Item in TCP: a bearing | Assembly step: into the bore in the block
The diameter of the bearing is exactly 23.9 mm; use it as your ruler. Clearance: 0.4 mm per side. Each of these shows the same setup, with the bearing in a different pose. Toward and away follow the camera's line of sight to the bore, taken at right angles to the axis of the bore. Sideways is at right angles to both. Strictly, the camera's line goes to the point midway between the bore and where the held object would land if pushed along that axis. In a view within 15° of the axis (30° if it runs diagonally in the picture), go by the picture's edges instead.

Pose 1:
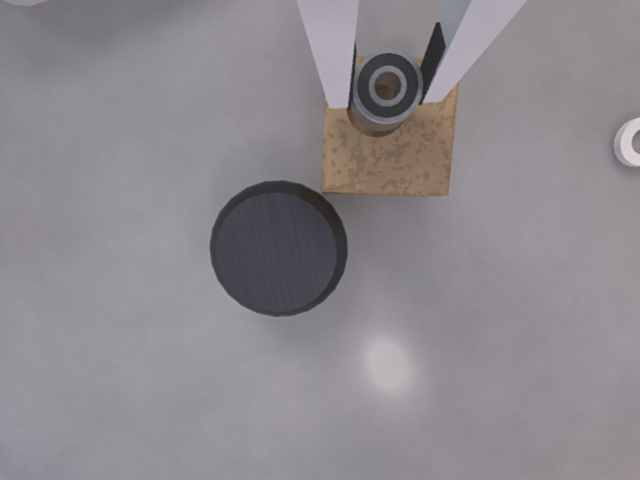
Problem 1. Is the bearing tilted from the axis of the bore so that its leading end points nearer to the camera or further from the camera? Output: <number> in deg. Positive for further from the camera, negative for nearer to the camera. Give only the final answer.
-0.4
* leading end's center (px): (381,97)
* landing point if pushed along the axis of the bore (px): (377,103)
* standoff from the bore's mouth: 6.8 mm

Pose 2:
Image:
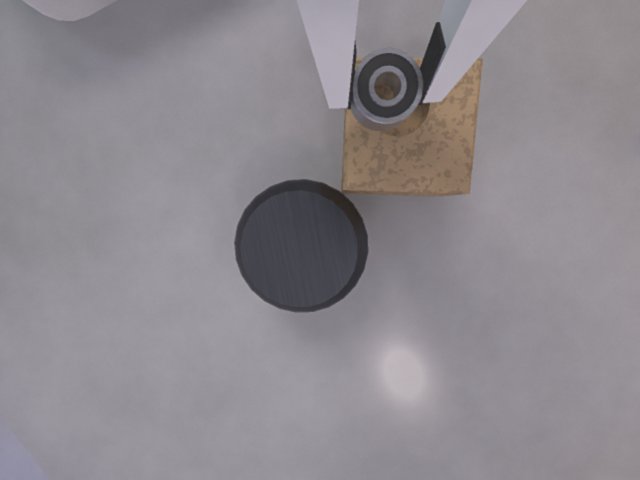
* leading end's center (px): (381,97)
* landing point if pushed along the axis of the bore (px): (377,106)
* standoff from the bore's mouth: 9.7 mm

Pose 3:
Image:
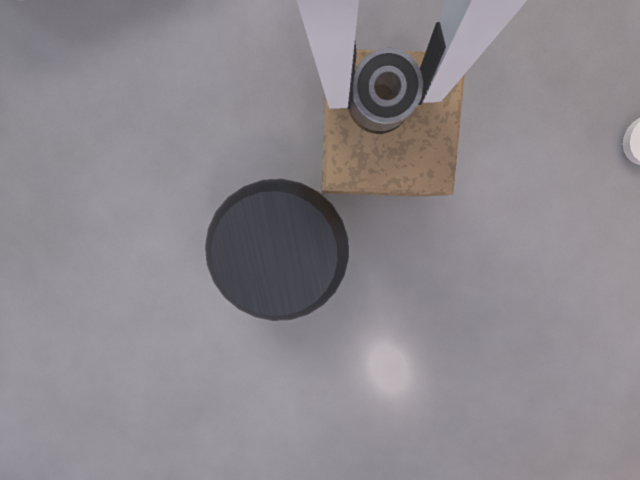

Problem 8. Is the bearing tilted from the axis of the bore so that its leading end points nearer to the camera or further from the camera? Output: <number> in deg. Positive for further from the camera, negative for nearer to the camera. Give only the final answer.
0.0
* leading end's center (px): (381,97)
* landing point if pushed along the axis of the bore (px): (379,100)
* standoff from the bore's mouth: 2.7 mm

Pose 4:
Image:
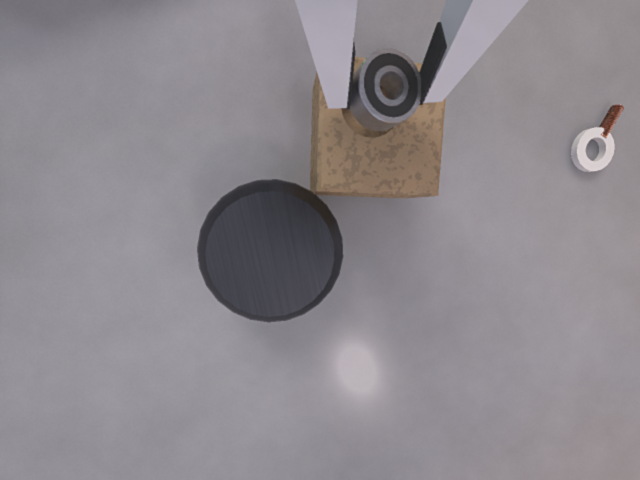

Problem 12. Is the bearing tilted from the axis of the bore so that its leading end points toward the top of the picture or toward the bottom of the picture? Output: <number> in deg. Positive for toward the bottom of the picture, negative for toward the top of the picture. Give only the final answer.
+1.1
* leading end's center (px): (377,97)
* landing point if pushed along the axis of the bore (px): (370,105)
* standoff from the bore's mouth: 8.1 mm

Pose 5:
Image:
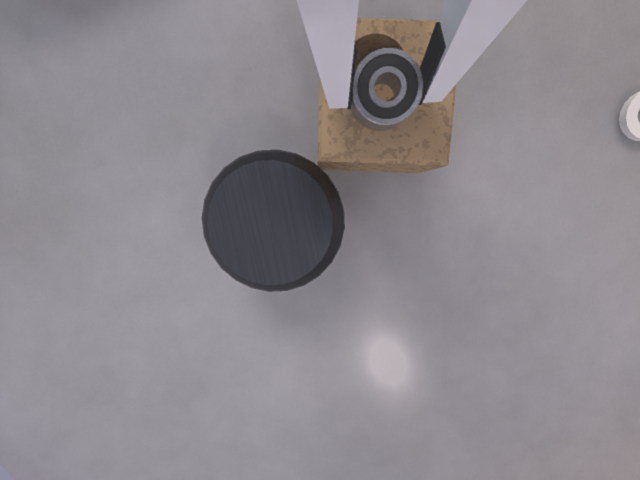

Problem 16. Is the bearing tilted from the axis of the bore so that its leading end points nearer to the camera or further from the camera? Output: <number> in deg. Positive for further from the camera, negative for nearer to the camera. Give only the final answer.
+1.4
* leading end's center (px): (381,97)
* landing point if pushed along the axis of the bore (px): (378,101)
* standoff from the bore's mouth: 4.5 mm

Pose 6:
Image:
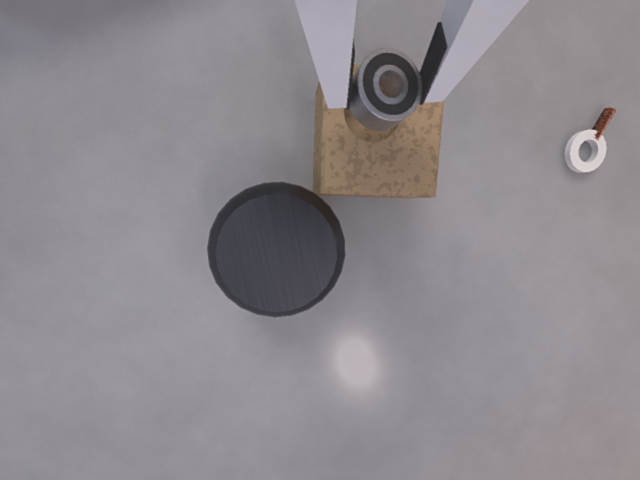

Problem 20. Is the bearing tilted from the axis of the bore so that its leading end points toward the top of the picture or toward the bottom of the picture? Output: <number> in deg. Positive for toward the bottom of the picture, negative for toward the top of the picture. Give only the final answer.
+5.6
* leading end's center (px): (377,98)
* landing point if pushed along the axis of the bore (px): (367,109)
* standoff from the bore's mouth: 13.1 mm

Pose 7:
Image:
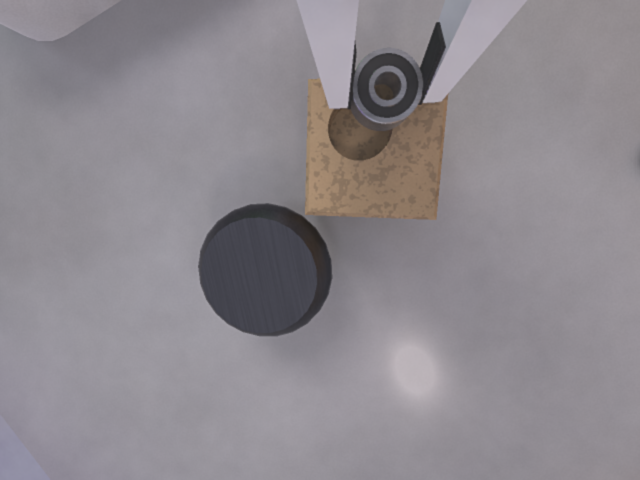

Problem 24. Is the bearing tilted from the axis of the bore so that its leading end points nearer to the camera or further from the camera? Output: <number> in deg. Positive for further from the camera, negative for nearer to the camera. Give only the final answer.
-2.1
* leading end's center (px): (381,97)
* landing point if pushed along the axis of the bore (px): (380,99)

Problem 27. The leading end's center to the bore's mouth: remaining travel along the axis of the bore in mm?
Unclear when looking along the axis: roughly 0 to 4 mm. A side view would help.

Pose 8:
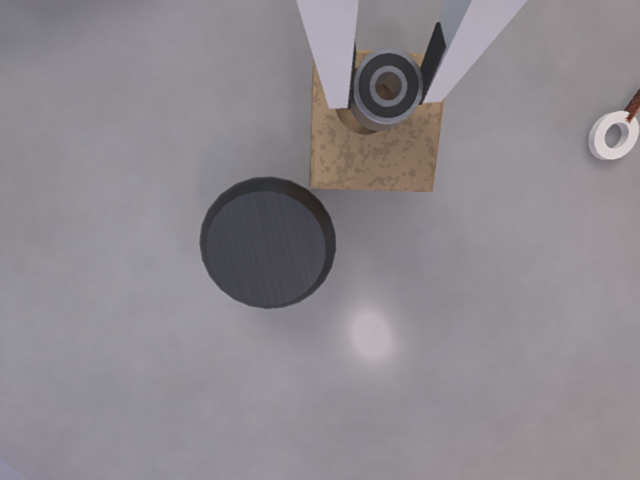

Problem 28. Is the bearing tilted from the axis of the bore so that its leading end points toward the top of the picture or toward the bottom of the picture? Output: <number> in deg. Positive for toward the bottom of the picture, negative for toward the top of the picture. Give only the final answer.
+5.4
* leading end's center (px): (380,97)
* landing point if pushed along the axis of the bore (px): (375,101)
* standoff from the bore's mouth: 6.7 mm
